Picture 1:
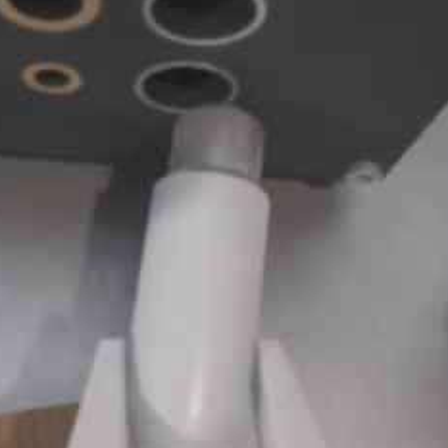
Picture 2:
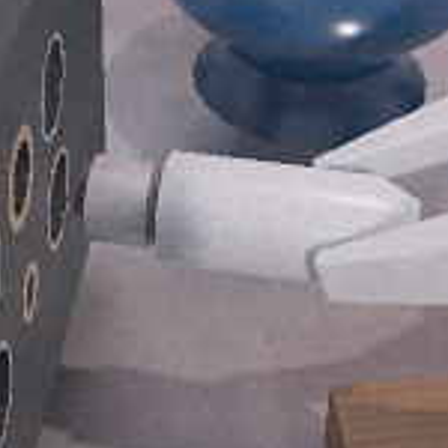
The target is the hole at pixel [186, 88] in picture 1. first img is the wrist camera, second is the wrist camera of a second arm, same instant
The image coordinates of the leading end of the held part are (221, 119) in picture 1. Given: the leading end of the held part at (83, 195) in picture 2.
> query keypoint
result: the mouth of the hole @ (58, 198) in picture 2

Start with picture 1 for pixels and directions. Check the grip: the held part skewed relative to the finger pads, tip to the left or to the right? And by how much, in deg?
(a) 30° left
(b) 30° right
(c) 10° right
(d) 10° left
c

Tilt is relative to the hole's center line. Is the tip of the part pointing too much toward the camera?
No

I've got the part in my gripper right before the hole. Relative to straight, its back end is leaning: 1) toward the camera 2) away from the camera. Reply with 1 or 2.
1

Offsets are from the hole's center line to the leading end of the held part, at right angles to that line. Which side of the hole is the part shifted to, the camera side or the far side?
The far side, 5.0 mm.

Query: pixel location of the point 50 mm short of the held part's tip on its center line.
(180, 433)

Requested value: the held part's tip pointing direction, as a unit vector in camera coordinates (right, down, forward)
[0.17, -0.91, 0.38]

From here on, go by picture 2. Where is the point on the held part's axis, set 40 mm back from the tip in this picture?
(329, 227)

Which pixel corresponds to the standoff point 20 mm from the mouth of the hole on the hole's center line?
(185, 210)

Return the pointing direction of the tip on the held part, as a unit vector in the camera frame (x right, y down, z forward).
[-0.98, -0.13, 0.16]

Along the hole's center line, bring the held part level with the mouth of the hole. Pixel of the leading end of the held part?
(67, 194)

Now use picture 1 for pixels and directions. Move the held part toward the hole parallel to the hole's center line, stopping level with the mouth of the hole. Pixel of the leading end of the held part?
(221, 104)
